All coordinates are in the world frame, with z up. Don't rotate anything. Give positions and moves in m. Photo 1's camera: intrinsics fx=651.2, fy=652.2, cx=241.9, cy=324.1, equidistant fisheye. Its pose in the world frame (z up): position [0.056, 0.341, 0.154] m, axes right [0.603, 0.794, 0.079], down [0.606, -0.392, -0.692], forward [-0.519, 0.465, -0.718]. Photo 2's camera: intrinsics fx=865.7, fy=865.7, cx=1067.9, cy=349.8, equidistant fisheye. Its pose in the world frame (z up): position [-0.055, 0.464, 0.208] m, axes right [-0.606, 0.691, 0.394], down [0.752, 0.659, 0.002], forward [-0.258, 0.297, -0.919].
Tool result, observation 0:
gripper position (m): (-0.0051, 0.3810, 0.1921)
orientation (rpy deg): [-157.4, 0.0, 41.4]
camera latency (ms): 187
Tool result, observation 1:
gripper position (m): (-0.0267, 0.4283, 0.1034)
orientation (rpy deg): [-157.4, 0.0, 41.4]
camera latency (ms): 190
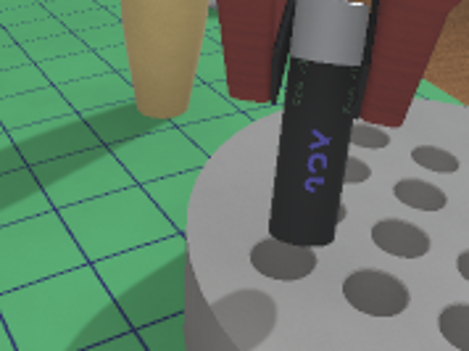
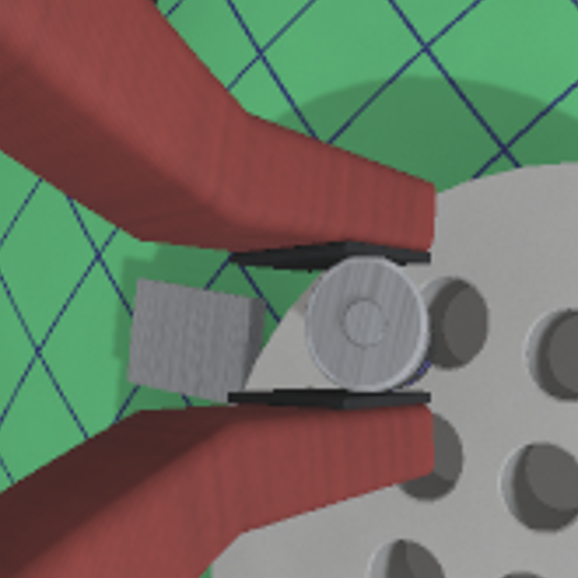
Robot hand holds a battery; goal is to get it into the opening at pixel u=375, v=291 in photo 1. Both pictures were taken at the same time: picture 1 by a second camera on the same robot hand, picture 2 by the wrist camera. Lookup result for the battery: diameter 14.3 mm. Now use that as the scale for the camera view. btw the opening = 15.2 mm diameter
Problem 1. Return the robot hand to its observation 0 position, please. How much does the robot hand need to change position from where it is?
(0.0216, -0.0473, 0.0887)

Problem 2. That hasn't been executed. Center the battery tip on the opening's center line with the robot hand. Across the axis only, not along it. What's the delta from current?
(0.0141, 0.0126, 0.0000)

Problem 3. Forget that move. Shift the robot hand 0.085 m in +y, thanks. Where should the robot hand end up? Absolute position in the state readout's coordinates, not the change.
(-0.0267, 0.5133, 0.1034)
